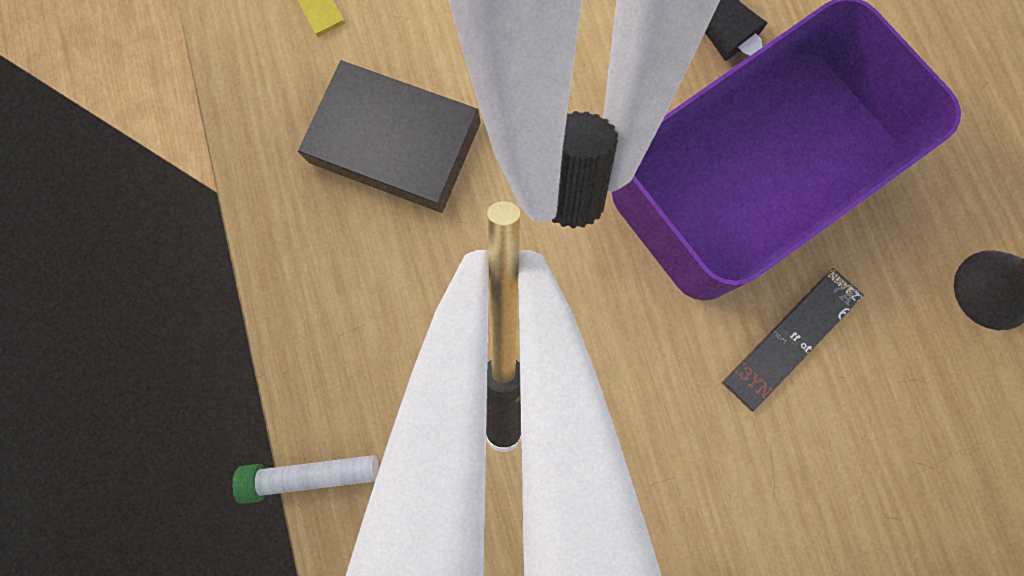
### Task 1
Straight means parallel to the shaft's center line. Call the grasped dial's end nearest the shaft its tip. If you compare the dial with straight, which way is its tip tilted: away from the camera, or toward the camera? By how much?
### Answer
Away from the camera, 3.1 degrees

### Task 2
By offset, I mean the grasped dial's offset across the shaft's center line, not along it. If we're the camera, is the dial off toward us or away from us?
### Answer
away from us

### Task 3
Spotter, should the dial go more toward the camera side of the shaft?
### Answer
Yes

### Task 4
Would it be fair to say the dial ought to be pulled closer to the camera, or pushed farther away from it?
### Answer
pulled

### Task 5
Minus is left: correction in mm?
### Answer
-15 mm
